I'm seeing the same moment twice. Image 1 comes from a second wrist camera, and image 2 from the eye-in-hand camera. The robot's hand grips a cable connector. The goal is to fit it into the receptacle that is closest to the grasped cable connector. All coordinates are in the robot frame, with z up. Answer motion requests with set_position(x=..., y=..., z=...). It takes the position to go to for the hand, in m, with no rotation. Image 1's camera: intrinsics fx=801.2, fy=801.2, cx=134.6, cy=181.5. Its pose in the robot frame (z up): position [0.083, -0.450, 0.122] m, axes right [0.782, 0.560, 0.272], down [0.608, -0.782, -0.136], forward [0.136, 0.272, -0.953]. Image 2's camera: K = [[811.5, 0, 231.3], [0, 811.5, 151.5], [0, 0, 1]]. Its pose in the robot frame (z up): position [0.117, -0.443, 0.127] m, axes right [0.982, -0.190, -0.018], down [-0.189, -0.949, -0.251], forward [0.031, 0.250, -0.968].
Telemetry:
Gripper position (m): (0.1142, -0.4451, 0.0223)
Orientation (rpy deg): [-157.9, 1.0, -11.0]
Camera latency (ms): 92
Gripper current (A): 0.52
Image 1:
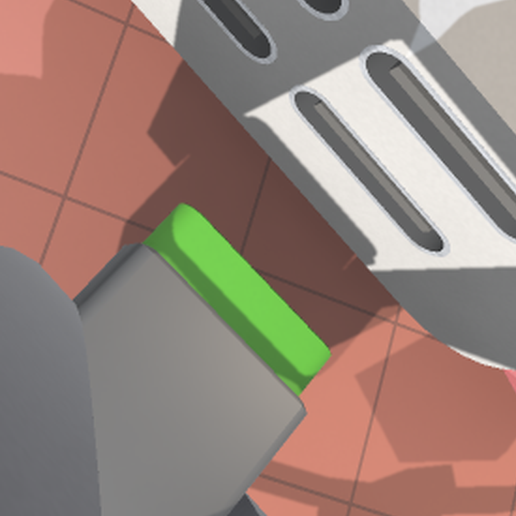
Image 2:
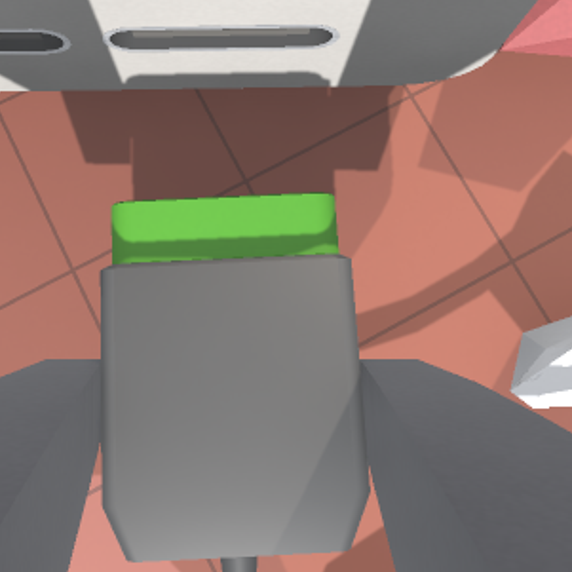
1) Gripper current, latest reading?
0.52 A
